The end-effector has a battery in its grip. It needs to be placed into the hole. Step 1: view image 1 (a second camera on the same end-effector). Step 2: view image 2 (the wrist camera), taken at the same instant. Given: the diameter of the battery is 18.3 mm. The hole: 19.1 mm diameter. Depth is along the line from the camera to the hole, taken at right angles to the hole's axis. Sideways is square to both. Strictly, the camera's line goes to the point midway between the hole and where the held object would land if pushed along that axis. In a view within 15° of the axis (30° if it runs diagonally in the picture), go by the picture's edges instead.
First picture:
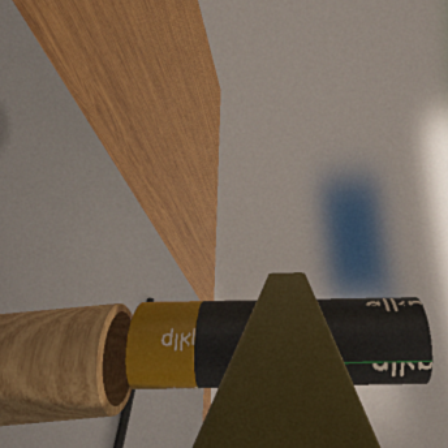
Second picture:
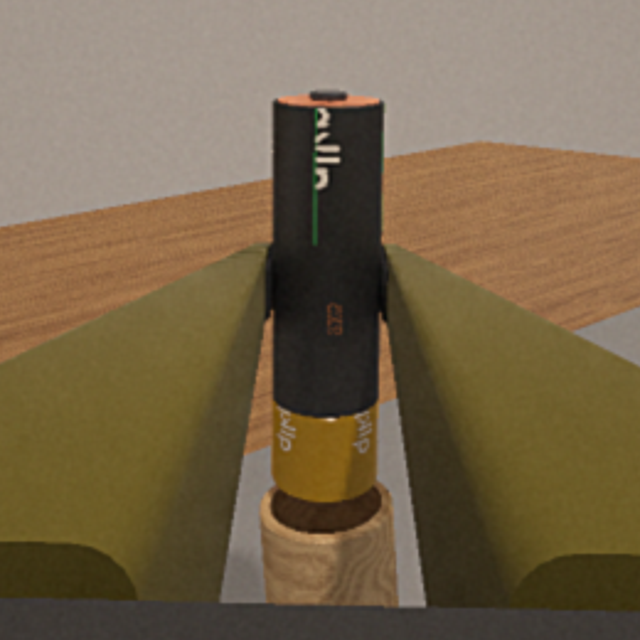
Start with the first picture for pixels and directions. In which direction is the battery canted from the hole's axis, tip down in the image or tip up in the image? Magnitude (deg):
4° up
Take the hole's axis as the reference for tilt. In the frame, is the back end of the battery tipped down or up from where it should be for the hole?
down
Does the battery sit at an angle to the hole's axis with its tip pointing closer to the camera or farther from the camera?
closer
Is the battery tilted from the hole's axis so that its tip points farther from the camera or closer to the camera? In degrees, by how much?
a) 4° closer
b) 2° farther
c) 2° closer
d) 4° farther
c
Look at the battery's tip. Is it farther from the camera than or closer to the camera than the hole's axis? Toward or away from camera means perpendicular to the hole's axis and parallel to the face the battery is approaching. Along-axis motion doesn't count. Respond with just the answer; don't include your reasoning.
farther
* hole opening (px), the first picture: (120, 356)
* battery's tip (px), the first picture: (138, 344)
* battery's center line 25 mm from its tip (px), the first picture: (247, 342)
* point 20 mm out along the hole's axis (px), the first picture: (209, 348)
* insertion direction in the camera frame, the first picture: [-1.00, 0.09, 0.00]
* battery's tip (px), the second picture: (324, 474)
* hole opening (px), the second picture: (325, 501)
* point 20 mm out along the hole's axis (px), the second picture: (318, 388)
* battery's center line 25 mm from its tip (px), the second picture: (325, 335)
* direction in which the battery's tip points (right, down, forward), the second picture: [-0.01, 0.99, 0.13]
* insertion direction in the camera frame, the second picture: [0.06, 0.99, 0.12]
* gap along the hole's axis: 3.0 mm
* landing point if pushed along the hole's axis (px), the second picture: (325, 490)
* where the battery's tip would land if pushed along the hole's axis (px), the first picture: (125, 345)
